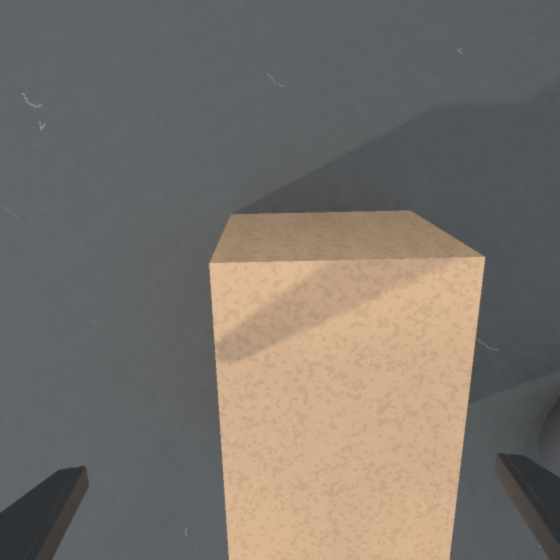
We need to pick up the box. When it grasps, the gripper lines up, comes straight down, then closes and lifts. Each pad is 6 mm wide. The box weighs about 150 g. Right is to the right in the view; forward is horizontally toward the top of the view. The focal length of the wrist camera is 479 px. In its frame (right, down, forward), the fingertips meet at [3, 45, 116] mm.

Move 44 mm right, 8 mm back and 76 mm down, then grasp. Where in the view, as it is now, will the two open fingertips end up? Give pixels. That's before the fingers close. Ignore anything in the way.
[270, 358] and [515, 351]

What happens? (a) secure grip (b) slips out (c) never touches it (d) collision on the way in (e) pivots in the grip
d
